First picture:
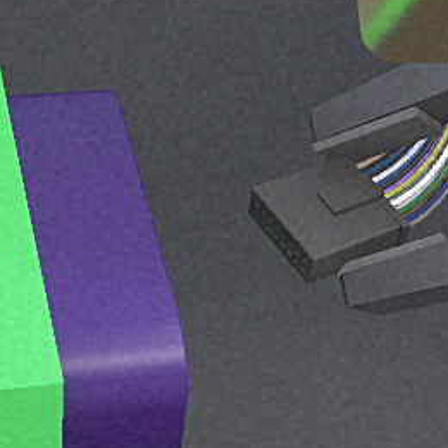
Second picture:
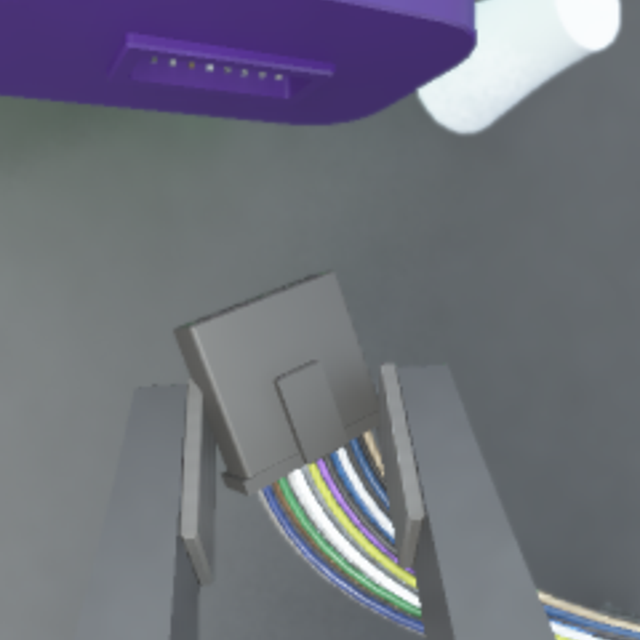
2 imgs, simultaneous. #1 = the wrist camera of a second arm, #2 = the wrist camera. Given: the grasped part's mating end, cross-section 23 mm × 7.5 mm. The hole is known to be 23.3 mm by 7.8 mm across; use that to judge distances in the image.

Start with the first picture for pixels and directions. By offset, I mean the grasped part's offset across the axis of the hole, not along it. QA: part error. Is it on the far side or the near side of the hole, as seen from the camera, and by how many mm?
Far side, 3.3 mm
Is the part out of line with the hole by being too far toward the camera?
No
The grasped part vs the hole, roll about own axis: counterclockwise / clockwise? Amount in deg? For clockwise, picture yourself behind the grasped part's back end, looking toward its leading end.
1.4 deg clockwise
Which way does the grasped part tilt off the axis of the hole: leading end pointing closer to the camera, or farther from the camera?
closer
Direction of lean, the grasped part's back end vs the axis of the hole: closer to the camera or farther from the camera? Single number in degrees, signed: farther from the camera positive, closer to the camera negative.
+12.2
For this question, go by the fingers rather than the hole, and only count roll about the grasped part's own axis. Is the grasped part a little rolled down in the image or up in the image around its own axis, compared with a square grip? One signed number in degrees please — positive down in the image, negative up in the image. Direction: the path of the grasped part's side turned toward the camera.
-28.2
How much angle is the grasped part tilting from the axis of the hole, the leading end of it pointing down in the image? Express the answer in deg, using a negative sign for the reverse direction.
+13.3
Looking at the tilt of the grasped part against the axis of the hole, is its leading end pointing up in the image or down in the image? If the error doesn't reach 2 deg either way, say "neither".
down
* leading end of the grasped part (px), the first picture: [279, 235]
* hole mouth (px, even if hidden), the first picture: [141, 256]
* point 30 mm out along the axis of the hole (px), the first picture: [289, 242]
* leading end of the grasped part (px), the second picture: [255, 298]
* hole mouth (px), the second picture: [222, 79]
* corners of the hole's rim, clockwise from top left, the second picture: [141, 55], [314, 79], [289, 98], [127, 79]
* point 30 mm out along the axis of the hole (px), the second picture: [236, 306]
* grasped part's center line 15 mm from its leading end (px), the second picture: [292, 399]
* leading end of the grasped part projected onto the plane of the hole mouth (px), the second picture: [242, 85]
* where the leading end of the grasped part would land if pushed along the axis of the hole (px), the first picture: [137, 249]
